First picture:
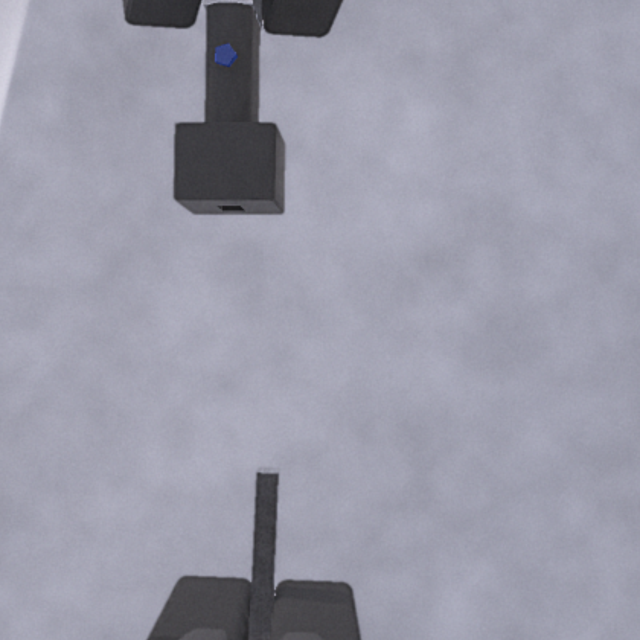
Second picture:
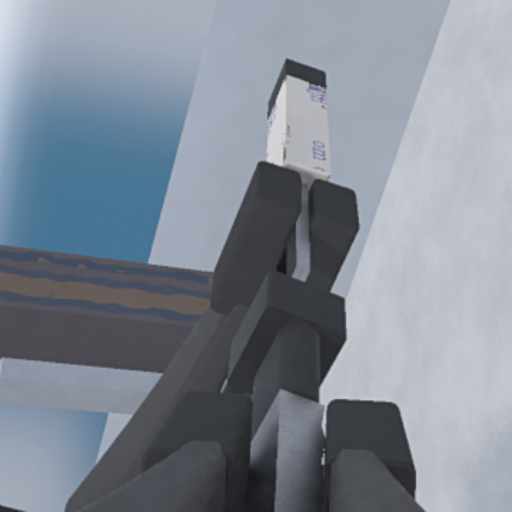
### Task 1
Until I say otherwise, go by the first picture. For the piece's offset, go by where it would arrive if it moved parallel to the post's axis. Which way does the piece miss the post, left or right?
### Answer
left
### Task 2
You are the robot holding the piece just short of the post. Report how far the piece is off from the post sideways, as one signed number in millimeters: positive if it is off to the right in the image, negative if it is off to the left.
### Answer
-6 mm
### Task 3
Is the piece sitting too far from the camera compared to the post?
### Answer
Yes
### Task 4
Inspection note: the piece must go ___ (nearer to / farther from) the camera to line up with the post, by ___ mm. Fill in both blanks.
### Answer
Nearer to, 13 mm
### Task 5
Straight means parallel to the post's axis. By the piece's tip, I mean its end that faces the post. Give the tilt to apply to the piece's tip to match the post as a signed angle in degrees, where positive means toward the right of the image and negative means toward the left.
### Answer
-1.8°
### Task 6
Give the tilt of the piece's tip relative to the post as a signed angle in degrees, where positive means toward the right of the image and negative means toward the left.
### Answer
+1.8°
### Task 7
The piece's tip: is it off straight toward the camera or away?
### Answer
Toward, by 1.8°.
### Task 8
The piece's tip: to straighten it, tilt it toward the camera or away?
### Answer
Away, by 1.8°.
